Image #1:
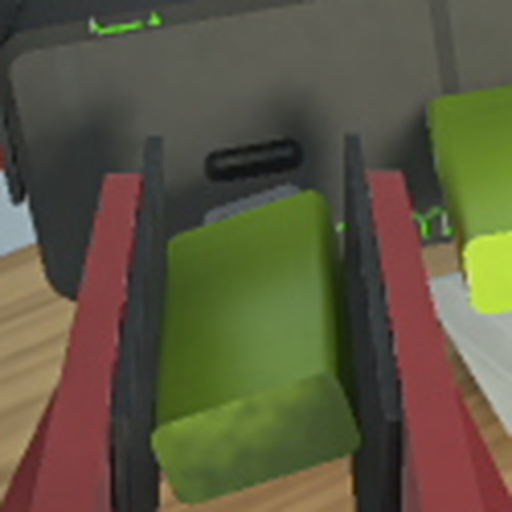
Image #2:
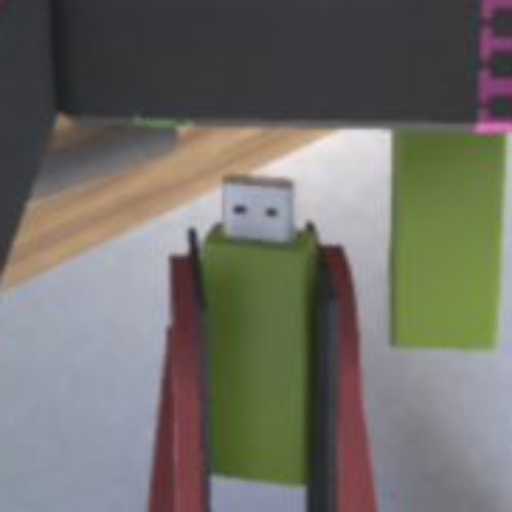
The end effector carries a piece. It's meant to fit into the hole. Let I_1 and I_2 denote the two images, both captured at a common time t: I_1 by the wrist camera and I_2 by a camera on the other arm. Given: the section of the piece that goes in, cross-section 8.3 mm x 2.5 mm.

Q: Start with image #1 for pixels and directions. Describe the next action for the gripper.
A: Turn the piece 9.8° clockwise, as seen from its tail end. Then guide it straight in.
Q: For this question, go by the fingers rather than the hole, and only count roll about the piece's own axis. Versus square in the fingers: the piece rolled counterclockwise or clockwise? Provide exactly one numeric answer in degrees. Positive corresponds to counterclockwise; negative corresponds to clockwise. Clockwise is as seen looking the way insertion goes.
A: +19.6
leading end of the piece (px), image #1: (253, 210)
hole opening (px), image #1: (253, 160)
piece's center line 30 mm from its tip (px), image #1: (255, 386)
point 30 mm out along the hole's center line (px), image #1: (253, 312)
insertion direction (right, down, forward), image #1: [0.00, -0.40, 0.92]
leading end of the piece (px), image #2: (258, 179)
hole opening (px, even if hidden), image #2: (257, 85)
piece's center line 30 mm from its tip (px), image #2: (260, 413)
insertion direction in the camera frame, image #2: [0.00, -0.96, -0.27]
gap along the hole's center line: 11.1 mm
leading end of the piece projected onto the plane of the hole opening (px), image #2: (257, 85)
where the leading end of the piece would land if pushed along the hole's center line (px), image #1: (254, 160)
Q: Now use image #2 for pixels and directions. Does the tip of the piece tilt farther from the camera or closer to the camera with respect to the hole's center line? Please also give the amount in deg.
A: closer, 0.1°
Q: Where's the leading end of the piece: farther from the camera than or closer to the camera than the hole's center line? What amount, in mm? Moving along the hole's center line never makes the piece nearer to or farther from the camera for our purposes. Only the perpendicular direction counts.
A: 0.0 mm
